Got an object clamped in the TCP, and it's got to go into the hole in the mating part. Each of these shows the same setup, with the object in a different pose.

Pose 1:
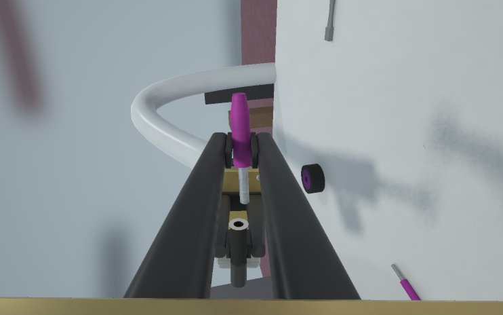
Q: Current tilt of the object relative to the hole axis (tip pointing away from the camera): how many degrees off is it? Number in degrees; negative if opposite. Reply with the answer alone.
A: 0
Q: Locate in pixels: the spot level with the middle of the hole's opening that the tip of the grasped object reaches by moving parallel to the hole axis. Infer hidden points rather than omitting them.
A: (244,224)
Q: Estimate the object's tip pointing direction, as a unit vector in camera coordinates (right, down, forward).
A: [0.05, 0.95, 0.32]
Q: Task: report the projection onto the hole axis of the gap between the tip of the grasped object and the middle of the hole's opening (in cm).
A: 1.12

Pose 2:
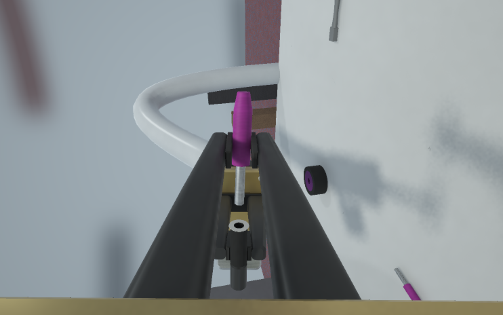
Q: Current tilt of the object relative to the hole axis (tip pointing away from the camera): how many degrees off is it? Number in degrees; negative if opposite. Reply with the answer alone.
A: -5
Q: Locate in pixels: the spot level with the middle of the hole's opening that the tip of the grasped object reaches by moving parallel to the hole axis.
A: (238,225)
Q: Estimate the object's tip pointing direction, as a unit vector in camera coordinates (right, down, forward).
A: [-0.04, 0.97, 0.24]
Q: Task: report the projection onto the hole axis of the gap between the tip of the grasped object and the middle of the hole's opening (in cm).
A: 1.05

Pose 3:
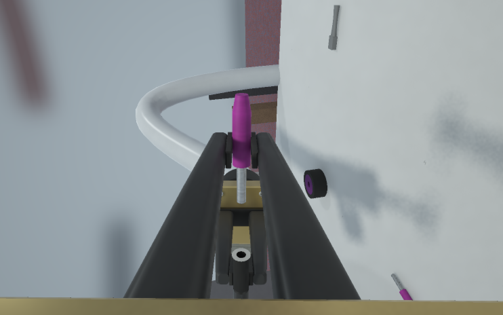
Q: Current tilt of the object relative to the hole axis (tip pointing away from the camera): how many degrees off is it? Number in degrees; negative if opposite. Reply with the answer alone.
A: 0
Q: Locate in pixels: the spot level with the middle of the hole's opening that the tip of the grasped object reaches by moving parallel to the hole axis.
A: (241,254)
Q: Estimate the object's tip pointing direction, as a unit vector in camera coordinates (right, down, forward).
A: [0.00, 0.94, 0.34]
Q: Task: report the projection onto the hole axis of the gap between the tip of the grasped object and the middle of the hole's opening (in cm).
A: 2.82

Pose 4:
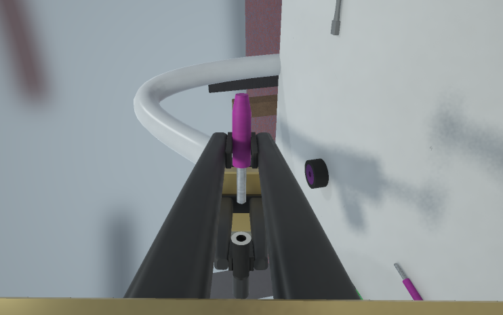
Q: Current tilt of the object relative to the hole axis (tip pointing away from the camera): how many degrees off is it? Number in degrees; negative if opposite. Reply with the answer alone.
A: -1
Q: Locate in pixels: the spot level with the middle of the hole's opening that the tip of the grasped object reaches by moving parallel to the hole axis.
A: (241,231)
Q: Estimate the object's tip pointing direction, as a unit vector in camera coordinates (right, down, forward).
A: [0.00, 0.94, 0.34]
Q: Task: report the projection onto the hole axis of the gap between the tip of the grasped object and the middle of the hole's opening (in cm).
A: 1.57

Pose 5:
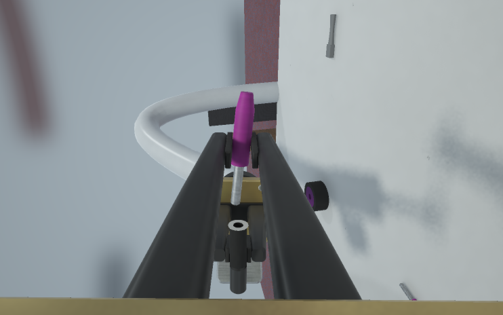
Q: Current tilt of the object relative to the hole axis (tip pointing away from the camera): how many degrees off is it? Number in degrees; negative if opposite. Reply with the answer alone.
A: 0
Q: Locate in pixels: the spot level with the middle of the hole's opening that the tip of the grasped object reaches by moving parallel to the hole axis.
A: (235,225)
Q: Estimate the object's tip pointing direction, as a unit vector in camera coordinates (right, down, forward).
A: [-0.10, 0.96, 0.25]
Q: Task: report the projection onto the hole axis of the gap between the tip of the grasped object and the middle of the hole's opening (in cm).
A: 1.01
